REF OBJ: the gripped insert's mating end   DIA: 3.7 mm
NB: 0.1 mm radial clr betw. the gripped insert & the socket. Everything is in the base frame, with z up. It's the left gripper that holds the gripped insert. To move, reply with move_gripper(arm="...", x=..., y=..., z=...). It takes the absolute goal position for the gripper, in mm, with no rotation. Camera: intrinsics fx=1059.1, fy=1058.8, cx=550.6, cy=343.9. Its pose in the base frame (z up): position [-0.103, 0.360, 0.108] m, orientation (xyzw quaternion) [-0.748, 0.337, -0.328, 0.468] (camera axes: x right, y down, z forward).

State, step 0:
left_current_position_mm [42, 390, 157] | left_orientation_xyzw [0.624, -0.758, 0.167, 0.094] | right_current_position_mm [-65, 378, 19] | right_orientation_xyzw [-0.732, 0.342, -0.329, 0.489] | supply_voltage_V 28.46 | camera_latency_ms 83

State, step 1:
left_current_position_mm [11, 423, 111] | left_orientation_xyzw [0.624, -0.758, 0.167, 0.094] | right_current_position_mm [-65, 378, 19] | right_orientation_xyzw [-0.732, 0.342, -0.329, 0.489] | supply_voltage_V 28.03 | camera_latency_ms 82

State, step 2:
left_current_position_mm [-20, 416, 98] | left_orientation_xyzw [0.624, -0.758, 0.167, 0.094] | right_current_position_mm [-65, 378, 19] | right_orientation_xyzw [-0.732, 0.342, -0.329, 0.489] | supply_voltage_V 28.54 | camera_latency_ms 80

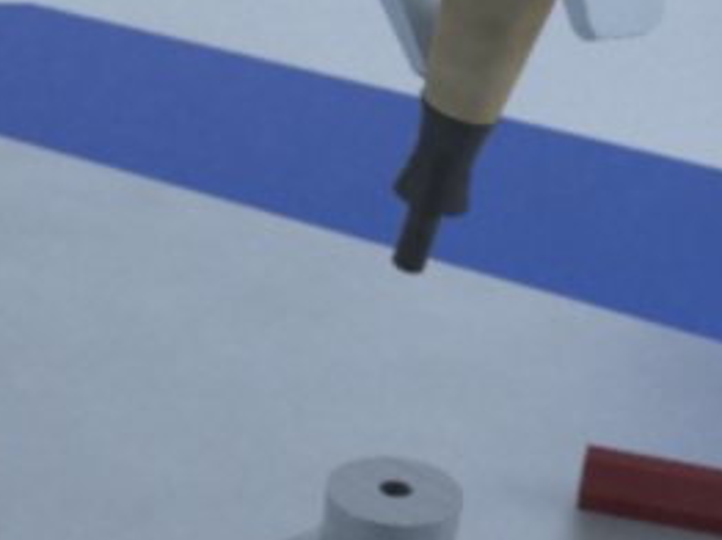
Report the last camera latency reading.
80 ms

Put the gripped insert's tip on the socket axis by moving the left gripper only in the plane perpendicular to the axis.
move_gripper(arm="left", x=-18, y=415, z=98)

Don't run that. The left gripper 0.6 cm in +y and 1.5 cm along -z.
move_gripper(arm="left", x=-20, y=422, z=83)
